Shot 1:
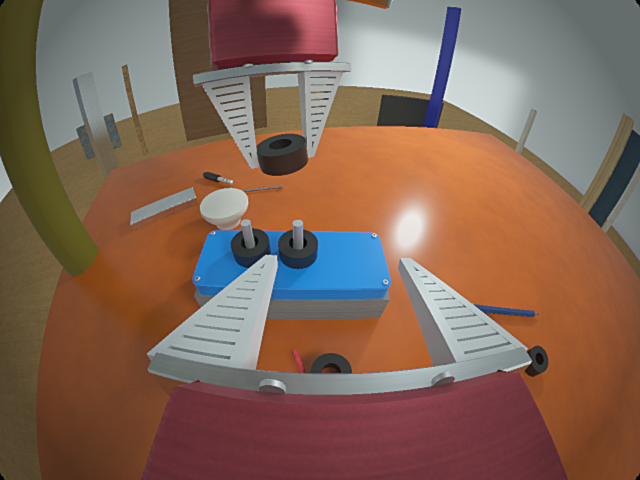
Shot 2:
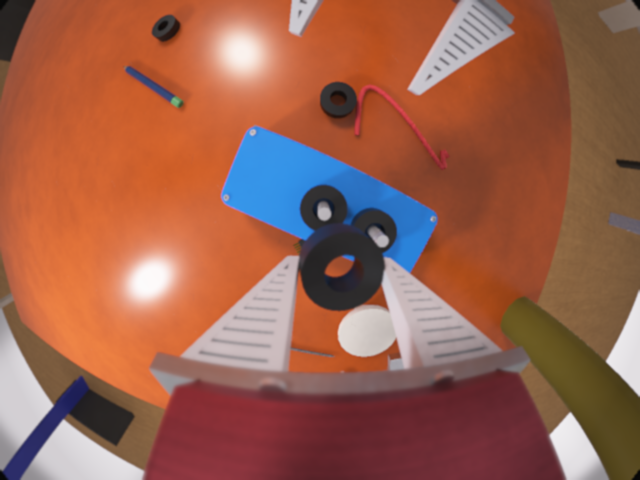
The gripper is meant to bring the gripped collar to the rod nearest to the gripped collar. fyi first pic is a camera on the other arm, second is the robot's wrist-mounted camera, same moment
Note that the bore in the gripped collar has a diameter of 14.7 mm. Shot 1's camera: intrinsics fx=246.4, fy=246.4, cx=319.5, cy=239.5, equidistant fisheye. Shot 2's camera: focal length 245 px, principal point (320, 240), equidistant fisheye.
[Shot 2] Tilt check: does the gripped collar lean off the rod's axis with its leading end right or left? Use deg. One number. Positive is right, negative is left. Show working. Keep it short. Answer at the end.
Leading end at (336, 260)
10 mm back along its center line: (342, 270)
If it were straight, that would be at (338, 269)
The difference has a component of 3.8 px right
At about 2.66 px/mm, that's 3.8 / 2.66 = 1.4 mm
Its back end leans asin(1.4 / 10) = 8° that way, so its leading end points left
Answer: -8

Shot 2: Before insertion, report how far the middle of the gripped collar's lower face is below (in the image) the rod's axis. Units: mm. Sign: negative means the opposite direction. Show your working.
Leading end at (336, 260), rod at (324, 214)
Gap along the axis ≈ 43.8 mm
Pushed straight on, it lands at (331, 235)
Its miss has a component of 21.0 px down in the image
Scale that way ≈ 1.69 px/mm
Offset = 21.0 / 1.69 = 12.4 mm
Answer: 12.4

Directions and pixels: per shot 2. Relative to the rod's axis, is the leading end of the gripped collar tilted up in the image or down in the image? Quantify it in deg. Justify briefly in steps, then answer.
Leading end at (336, 260)
10 mm back along its center line: (342, 270)
If it were straight, that would be at (338, 269)
The difference has a component of 0.9 px down in the image
At about 2.47 px/mm, that's 0.9 / 2.47 = 0.4 mm
Its back end leans asin(0.4 / 10) = 2° that way, so its leading end points up in the image
Answer: Up, 2 deg

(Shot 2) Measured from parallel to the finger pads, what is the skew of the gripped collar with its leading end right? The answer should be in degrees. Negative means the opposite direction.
-8
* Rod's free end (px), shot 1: (297, 223)
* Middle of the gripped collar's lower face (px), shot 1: (284, 162)
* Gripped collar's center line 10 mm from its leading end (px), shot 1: (281, 149)
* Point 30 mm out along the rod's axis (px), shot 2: (325, 224)
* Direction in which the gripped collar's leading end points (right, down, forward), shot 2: [-0.15, -0.29, 0.95]
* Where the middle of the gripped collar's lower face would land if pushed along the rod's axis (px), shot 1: (286, 214)

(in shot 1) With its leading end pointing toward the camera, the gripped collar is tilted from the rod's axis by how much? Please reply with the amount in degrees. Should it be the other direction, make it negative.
-1

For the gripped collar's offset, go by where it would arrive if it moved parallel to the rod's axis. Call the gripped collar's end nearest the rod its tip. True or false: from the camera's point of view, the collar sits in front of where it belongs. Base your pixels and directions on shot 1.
False

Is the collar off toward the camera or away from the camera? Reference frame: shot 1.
away from the camera
